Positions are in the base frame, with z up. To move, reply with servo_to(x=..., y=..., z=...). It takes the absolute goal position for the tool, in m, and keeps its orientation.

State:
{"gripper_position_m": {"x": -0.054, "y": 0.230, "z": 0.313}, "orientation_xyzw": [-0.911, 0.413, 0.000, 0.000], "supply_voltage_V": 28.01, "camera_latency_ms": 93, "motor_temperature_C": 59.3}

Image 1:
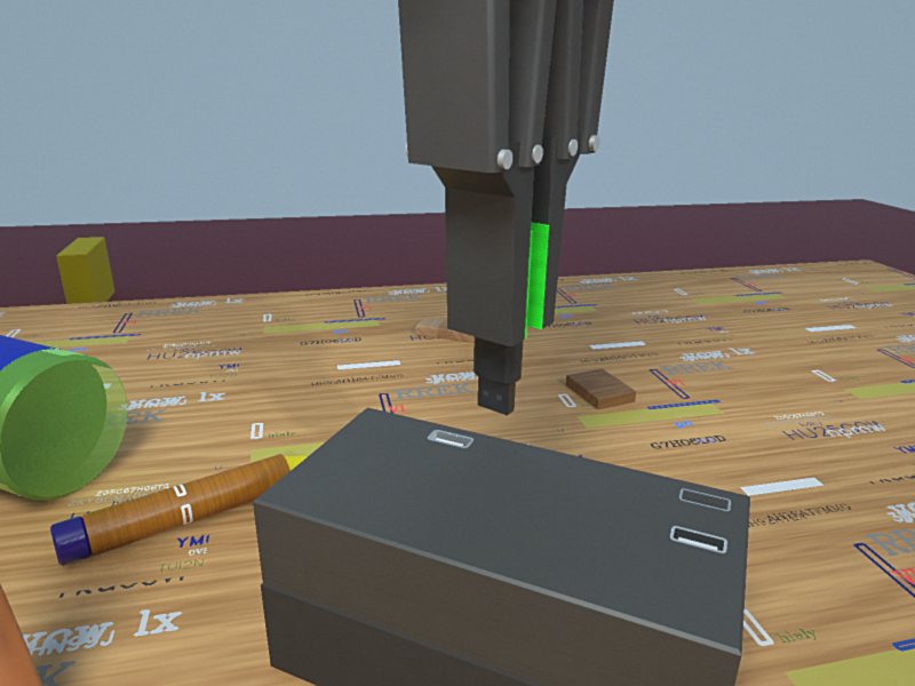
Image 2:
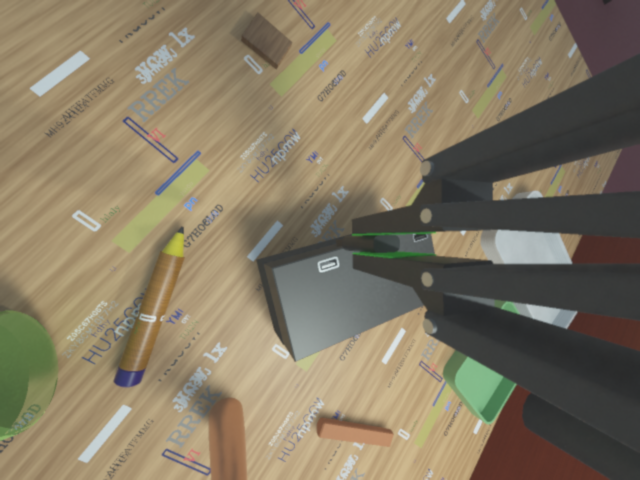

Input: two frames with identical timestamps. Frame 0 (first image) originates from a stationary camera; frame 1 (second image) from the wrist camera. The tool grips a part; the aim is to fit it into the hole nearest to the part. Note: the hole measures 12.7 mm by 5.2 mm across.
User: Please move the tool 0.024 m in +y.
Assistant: servo_to(x=-0.054, y=0.254, z=0.313)
